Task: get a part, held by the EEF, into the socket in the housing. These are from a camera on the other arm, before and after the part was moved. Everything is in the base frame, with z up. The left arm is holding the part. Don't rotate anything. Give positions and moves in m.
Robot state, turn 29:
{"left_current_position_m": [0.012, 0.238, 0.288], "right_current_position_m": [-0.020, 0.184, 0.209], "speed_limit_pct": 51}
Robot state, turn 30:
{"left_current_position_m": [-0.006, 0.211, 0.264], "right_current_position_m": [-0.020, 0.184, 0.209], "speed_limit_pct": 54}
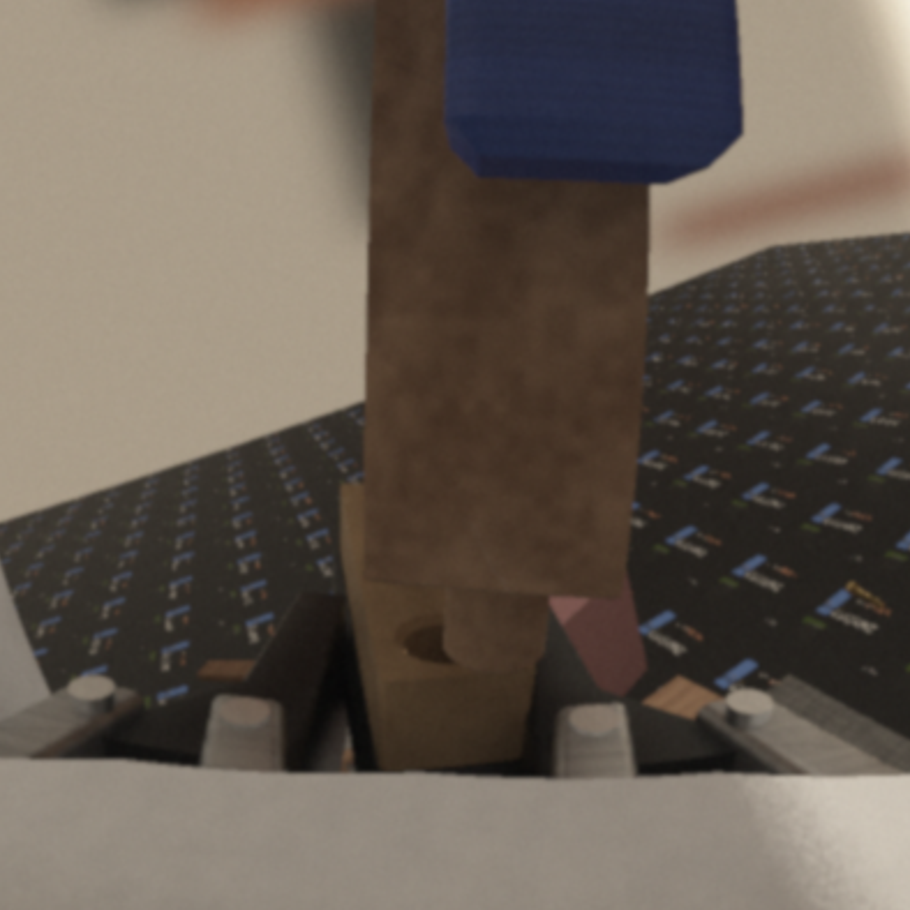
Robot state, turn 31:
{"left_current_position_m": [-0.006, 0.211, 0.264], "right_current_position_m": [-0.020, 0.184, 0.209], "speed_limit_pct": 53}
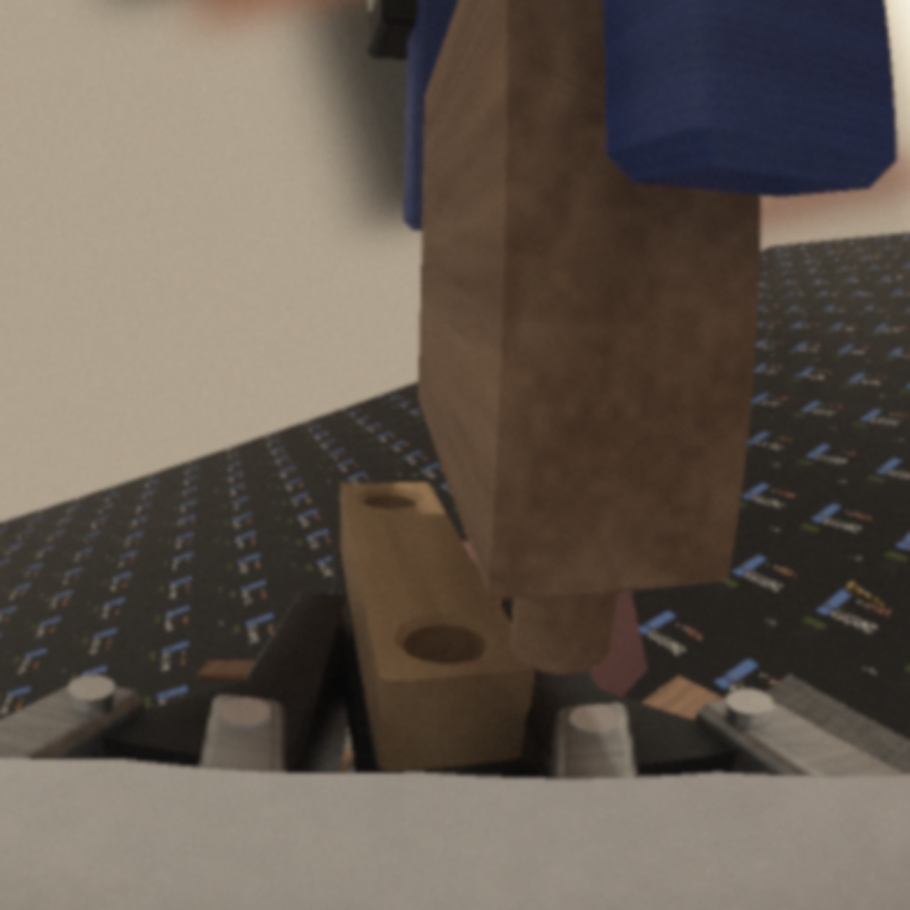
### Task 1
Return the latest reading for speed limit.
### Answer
53%
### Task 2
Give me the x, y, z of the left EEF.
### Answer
[-0.006, 0.211, 0.264]
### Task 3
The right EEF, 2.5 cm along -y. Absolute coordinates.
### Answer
[-0.020, 0.159, 0.209]
